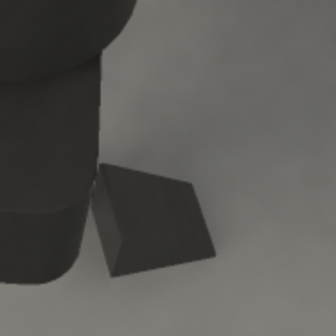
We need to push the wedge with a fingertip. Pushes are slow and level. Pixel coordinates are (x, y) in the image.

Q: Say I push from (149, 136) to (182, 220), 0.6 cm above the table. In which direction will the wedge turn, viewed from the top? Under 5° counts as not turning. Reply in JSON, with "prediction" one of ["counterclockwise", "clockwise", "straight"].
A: {"prediction": "clockwise"}
